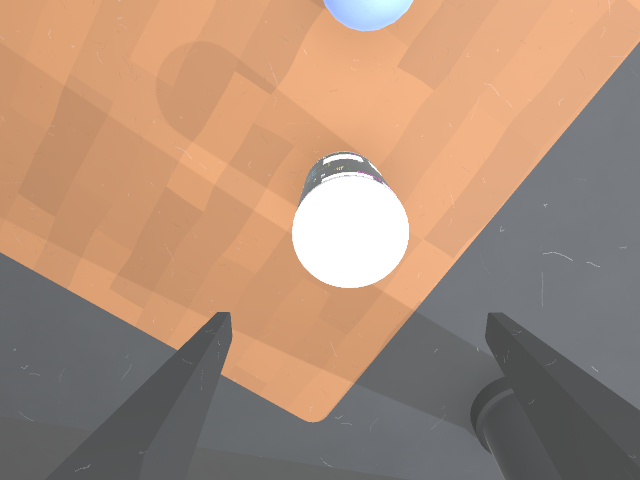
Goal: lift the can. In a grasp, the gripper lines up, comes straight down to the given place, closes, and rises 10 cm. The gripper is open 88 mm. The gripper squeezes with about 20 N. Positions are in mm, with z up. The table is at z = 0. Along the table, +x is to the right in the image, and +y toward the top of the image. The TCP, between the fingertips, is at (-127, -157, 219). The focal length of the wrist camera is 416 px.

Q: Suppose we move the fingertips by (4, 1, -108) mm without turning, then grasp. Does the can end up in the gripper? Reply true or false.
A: true

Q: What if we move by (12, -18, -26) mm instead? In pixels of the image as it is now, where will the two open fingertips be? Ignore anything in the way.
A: (276, 330) and (487, 331)

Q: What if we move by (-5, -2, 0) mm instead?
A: (217, 328) and (470, 329)

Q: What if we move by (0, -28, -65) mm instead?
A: (263, 307) and (433, 308)

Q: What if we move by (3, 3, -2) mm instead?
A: (241, 314) and (495, 314)
